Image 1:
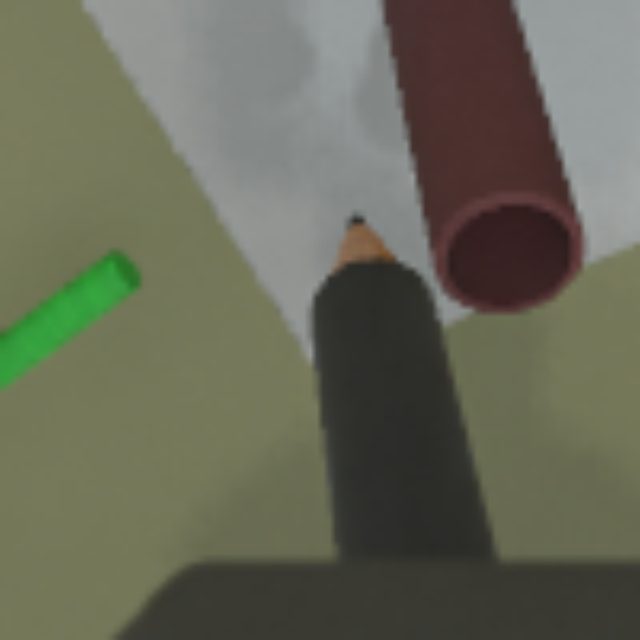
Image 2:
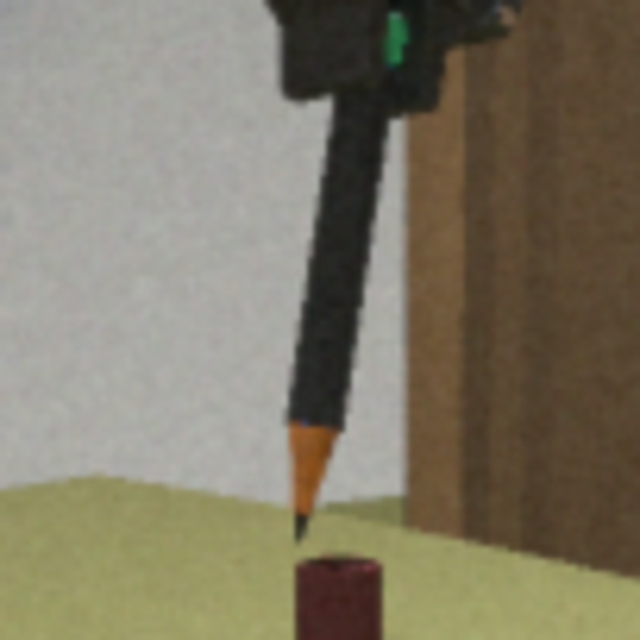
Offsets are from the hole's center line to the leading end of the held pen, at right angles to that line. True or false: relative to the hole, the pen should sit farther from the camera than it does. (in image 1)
True

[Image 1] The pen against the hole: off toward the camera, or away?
toward the camera

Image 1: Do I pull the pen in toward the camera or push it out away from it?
Push it out away from the camera, 9.5 mm.

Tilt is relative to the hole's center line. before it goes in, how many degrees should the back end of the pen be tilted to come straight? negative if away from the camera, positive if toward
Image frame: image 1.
-14.8°

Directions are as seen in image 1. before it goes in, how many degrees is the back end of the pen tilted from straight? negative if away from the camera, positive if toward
+14.8°

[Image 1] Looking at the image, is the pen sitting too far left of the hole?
Yes
